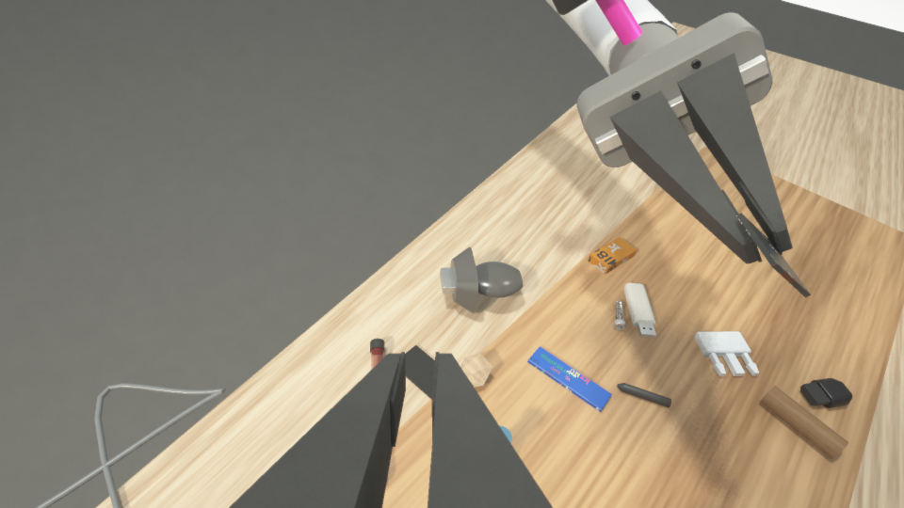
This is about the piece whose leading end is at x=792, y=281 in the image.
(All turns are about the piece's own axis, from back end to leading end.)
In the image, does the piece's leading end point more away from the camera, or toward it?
toward

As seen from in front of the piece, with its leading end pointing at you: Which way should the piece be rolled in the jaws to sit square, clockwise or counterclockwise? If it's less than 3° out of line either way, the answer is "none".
clockwise

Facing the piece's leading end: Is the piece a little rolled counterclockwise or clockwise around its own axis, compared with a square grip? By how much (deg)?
18° counterclockwise

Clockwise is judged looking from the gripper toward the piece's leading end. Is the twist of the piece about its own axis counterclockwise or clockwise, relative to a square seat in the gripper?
clockwise
